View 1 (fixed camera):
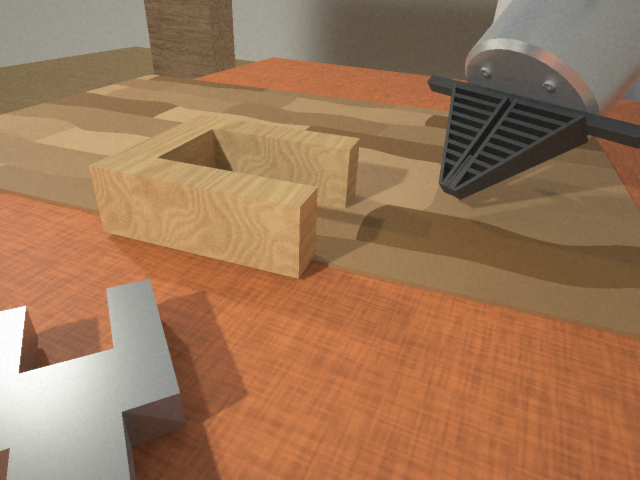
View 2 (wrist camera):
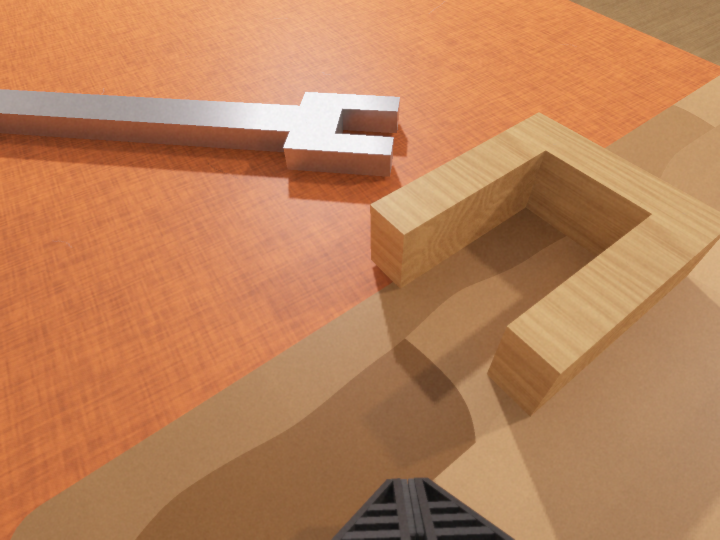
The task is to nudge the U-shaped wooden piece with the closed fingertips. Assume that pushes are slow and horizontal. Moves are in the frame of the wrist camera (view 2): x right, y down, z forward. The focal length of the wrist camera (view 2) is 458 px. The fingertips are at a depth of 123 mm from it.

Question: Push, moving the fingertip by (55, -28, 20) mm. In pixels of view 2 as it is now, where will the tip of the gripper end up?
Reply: (578, 372)

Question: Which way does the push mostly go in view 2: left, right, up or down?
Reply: right

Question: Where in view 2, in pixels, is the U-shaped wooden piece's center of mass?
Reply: (547, 233)

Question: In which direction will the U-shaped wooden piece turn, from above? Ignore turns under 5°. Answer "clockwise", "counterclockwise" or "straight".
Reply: counterclockwise

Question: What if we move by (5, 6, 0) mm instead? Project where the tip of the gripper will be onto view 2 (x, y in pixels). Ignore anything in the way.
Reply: (427, 512)

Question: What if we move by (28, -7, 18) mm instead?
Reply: (493, 441)

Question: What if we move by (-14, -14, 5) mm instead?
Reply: (355, 433)

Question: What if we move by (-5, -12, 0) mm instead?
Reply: (390, 445)

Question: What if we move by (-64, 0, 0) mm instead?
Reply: (171, 491)
